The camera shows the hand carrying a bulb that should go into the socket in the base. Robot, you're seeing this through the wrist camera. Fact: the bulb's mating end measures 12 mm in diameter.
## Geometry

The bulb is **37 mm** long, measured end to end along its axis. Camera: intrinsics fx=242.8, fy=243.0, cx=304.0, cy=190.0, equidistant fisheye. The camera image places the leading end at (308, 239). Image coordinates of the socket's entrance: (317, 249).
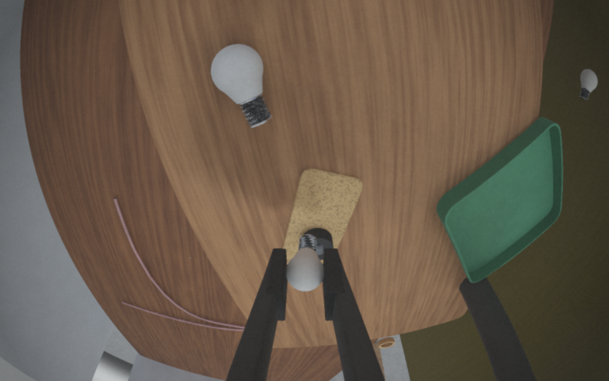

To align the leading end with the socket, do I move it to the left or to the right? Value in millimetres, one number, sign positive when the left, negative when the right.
-6.9
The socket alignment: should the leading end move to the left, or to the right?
right
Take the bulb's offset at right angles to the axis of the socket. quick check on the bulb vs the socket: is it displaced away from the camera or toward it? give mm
toward the camera, 36.4 mm
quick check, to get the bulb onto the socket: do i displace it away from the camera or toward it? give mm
away from the camera, 36.4 mm
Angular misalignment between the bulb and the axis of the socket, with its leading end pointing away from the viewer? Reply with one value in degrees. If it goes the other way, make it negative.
-7
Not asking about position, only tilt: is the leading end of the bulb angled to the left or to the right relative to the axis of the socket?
right
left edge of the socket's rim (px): (310, 250)
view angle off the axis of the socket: 45°
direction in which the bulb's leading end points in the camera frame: [0.08, -0.62, 0.78]
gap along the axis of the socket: 26.1 mm
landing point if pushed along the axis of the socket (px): (307, 216)
